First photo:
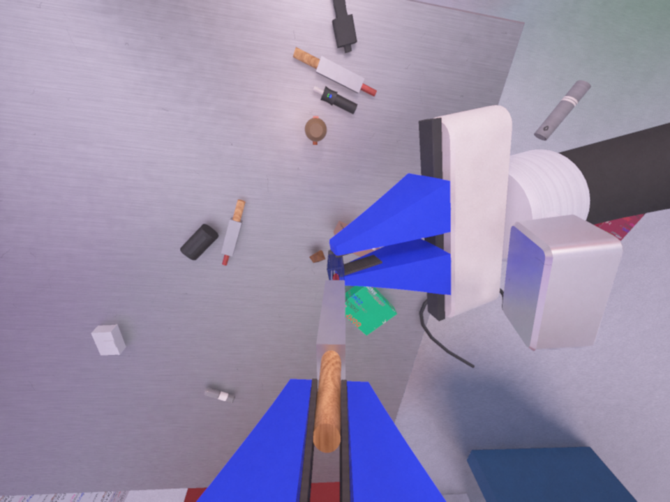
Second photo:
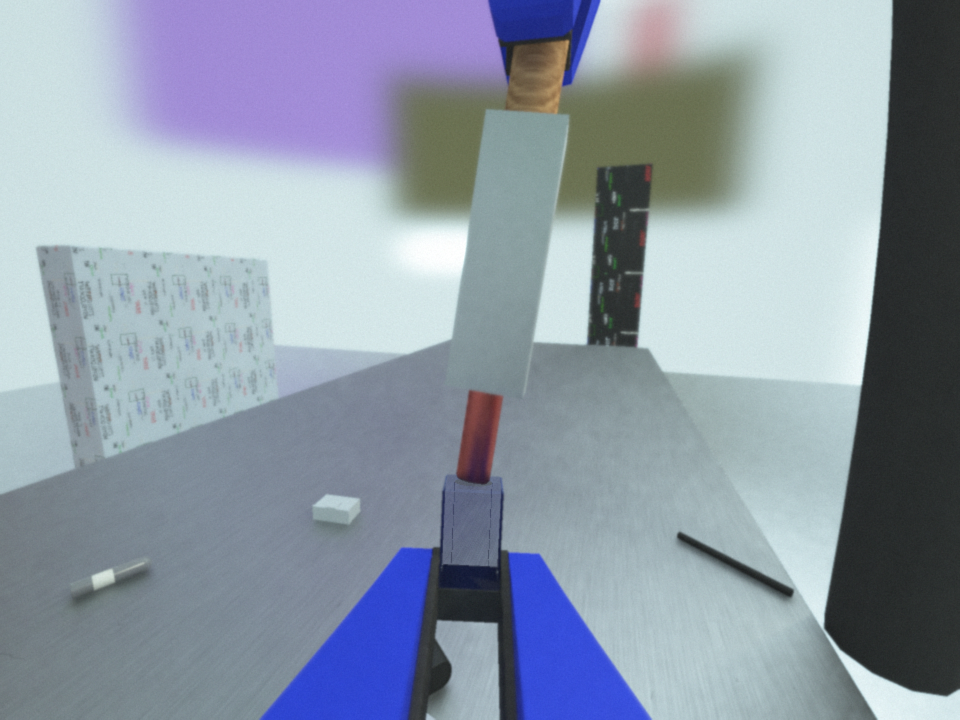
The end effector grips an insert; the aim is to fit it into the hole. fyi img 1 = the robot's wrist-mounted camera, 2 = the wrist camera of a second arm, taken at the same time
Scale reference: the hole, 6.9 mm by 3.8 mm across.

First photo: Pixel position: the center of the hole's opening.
x=335, y=277
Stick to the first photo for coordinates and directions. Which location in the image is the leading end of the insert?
x=336, y=278
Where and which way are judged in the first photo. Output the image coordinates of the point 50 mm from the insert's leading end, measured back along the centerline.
x=332, y=337
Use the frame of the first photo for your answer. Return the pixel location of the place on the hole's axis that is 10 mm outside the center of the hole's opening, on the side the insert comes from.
x=335, y=288
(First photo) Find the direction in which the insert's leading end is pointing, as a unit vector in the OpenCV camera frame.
[0.03, -0.32, 0.95]
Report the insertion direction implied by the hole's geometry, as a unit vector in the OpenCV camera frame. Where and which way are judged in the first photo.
[0.02, -0.42, 0.91]
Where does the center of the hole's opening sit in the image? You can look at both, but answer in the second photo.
x=473, y=482
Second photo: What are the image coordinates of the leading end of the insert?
x=472, y=479
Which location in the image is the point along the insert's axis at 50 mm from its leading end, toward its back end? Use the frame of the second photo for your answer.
x=516, y=203
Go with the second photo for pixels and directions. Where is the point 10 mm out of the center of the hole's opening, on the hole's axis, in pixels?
x=475, y=428
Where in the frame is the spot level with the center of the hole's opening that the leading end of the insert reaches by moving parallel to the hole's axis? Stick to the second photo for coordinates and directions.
x=472, y=482
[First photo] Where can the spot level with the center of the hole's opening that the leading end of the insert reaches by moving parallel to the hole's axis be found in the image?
x=336, y=278
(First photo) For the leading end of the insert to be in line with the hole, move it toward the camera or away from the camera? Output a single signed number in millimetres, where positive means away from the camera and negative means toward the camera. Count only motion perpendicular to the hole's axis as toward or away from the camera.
-0.2
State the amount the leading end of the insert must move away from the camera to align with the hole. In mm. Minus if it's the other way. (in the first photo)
-0.2
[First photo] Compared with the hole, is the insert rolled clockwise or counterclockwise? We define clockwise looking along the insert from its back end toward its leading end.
Clockwise
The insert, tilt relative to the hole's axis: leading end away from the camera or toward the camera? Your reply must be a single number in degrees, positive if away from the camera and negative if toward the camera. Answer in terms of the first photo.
6
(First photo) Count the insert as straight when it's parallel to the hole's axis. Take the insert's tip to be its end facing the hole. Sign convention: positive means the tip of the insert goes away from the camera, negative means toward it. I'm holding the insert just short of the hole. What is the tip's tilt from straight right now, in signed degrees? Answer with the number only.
6
